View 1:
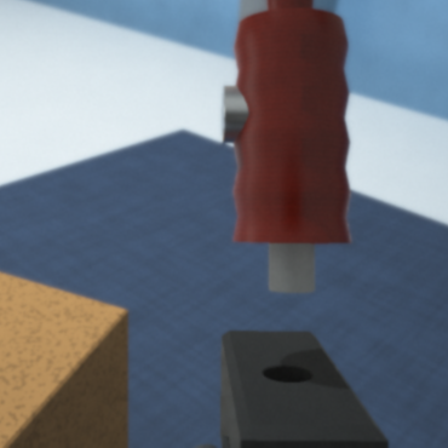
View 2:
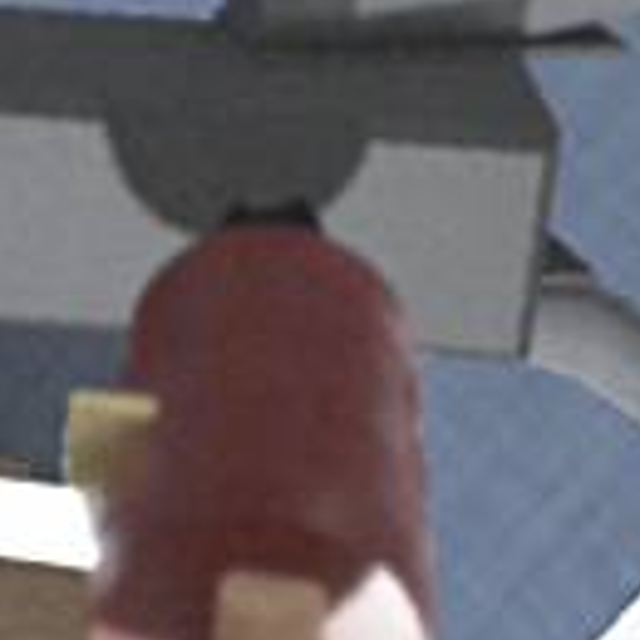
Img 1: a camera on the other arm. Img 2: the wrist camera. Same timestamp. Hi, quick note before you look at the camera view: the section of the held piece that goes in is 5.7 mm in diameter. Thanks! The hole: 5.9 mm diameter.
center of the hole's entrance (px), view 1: (287, 373)
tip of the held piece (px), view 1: (291, 290)
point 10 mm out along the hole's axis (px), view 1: (288, 291)
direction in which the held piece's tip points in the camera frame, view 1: [-0.01, 0.99, -0.11]
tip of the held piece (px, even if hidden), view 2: (271, 306)
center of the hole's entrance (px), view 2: (271, 239)
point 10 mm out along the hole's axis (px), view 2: (288, 318)
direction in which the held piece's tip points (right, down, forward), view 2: [0.17, -0.28, 0.94]
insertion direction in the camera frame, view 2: [0.06, -0.29, 0.96]
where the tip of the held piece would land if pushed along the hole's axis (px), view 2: (255, 229)
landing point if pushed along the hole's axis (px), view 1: (290, 370)

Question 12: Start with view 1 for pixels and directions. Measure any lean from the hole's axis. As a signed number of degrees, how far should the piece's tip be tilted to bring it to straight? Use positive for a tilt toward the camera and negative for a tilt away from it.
-6°

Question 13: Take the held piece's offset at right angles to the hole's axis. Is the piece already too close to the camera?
No

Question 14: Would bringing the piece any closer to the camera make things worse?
No

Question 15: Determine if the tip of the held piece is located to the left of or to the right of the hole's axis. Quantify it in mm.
0.4 mm right

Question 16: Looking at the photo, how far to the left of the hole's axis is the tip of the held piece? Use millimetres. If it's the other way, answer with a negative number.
-0.4

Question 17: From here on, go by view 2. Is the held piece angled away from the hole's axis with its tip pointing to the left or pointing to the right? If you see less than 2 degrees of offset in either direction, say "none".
right

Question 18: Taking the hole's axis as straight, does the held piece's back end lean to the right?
no

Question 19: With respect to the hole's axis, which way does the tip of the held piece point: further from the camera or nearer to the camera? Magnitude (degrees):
2 degrees further

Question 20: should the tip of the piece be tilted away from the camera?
no
